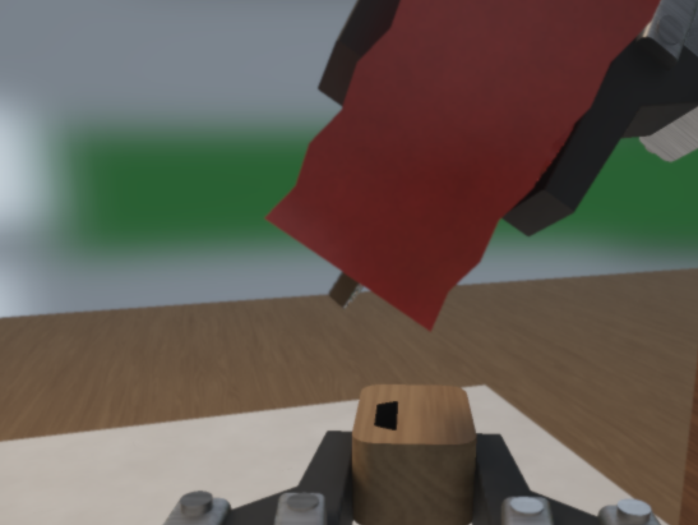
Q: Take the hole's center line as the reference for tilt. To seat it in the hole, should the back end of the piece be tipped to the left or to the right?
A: left
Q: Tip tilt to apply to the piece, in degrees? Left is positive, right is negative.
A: -33°
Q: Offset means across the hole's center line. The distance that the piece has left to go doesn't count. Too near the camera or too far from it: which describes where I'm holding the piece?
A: Too near the camera.
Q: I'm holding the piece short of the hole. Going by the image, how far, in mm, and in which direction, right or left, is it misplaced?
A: 7.5 mm, left
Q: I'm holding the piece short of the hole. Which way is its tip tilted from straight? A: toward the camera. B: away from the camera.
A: B
